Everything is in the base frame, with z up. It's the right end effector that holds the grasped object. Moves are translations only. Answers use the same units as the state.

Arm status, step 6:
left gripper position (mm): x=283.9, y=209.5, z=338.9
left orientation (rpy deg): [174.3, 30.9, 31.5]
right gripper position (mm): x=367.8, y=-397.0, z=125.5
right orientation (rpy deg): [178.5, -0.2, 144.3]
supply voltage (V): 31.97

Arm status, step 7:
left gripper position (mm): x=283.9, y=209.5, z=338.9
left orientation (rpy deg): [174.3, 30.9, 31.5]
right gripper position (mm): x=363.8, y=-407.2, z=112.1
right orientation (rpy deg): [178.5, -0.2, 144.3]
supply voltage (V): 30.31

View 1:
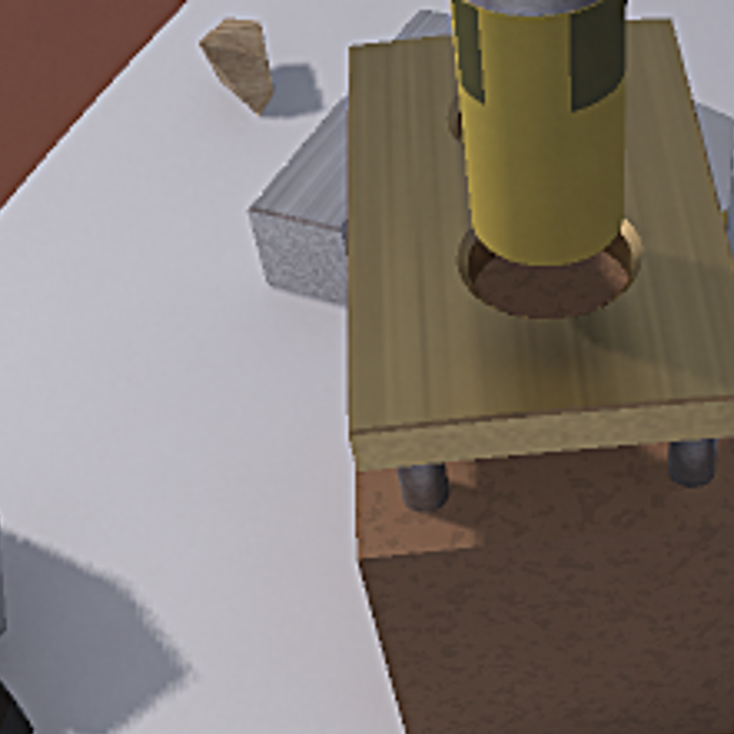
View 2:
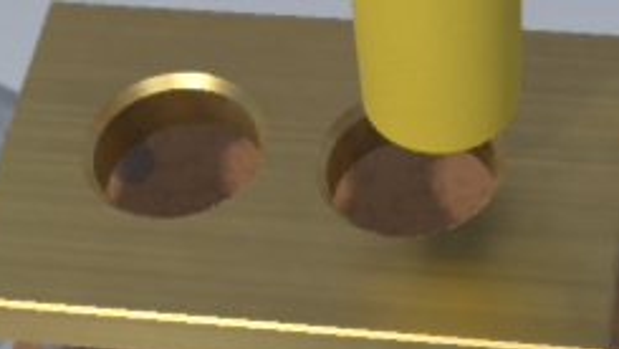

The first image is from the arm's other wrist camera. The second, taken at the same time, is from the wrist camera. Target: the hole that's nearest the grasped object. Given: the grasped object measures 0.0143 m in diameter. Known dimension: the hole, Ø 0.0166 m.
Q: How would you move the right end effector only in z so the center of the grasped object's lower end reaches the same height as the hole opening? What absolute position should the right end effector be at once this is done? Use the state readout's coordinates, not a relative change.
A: x=363.8, y=-407.2, z=103.5
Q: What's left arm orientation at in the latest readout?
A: [174.3, 30.9, 31.5]
